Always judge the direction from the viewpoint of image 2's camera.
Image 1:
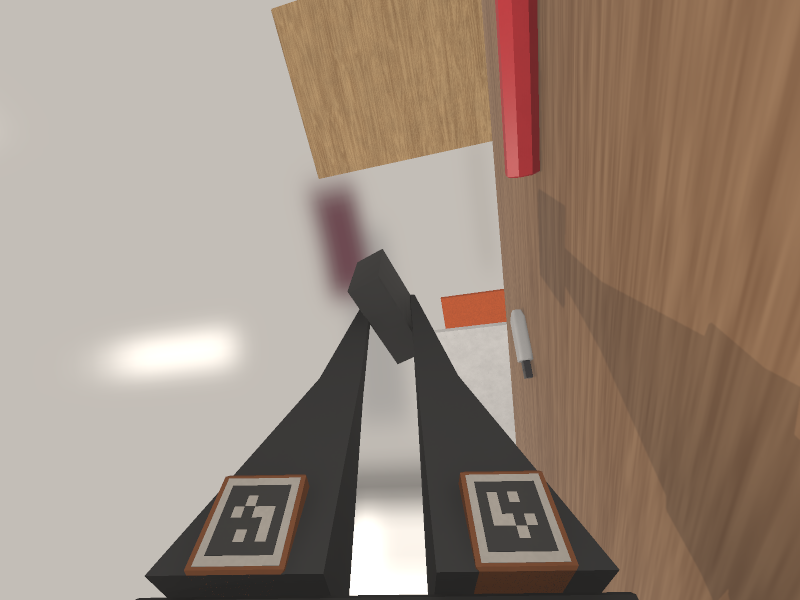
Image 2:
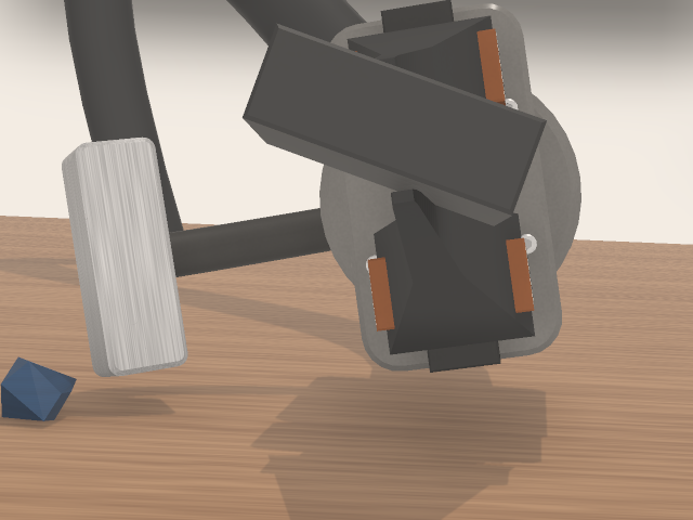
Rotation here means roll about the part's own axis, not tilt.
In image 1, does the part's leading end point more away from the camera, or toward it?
Away
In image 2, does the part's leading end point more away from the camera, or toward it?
Toward
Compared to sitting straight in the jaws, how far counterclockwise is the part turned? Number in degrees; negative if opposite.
-27.9
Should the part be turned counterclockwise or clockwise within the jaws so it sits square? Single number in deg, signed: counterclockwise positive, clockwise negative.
27.9
